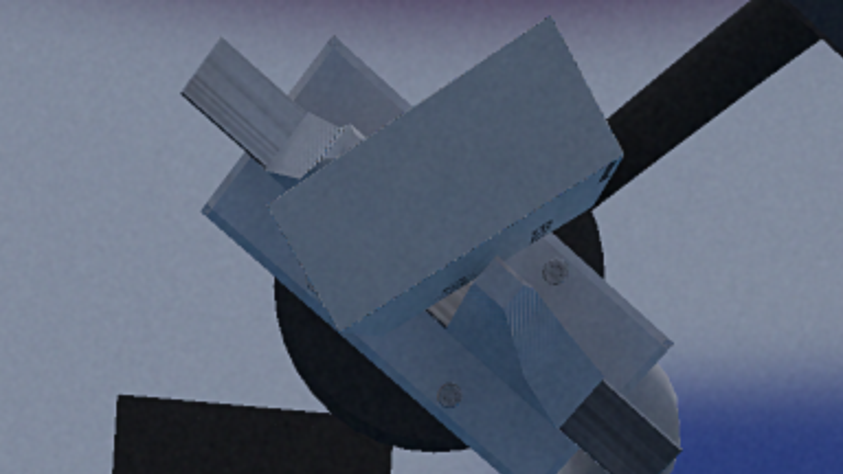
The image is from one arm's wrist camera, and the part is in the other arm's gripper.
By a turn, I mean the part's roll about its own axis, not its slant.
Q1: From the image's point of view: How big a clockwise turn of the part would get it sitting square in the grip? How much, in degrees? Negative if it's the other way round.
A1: -19
